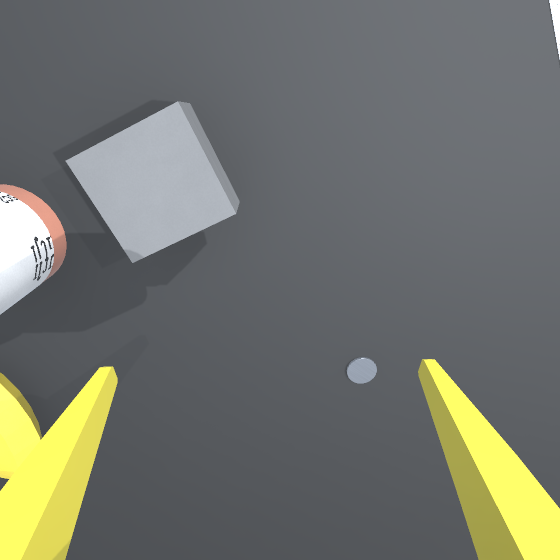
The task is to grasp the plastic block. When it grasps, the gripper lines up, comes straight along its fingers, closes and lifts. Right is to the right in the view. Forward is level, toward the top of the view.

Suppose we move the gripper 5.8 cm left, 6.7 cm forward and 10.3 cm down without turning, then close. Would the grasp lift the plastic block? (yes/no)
no

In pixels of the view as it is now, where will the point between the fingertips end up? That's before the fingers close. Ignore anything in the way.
[138, 112]

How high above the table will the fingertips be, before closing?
3.0 cm

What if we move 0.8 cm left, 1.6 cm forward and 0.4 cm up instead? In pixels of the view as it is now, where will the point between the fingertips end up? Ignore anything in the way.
[238, 326]

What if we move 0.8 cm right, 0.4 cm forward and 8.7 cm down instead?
[283, 255]

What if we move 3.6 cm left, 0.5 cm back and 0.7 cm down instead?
[149, 371]

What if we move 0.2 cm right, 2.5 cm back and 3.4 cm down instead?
[273, 372]
